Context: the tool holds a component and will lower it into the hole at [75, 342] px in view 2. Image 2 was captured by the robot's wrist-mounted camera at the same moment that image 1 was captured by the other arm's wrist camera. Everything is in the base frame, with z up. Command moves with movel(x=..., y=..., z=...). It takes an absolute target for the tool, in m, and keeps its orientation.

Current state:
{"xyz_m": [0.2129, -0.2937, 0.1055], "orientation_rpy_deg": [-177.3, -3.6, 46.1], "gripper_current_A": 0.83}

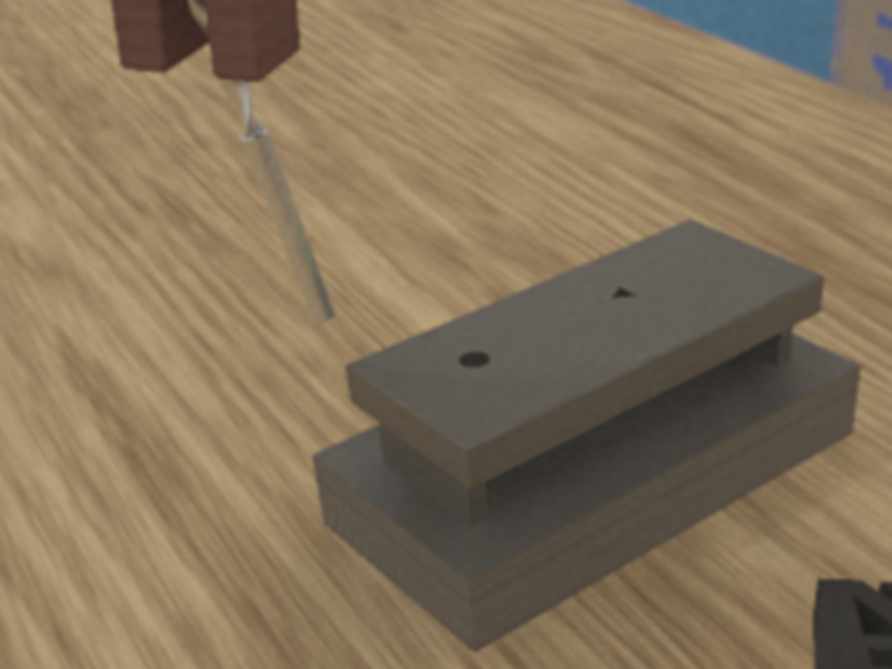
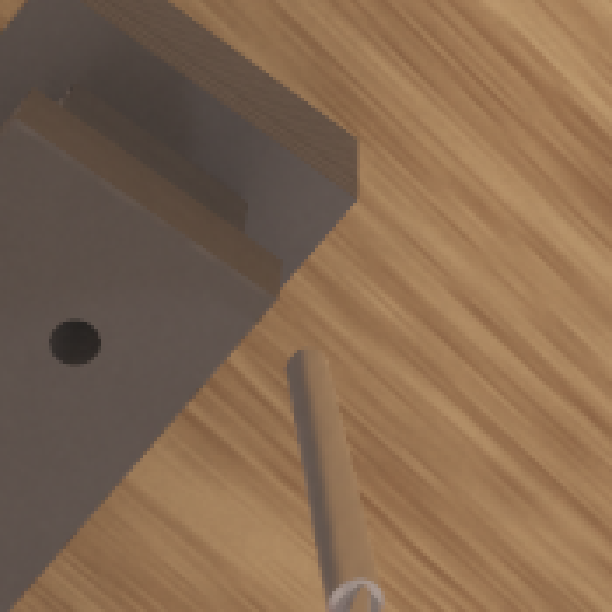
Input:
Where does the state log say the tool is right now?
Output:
[0.2129, -0.2937, 0.1055]

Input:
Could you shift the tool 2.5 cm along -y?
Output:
movel(x=0.2129, y=-0.3187, z=0.1055)

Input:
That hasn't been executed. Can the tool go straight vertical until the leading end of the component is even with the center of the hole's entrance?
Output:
movel(x=0.2129, y=-0.2937, z=0.0995)
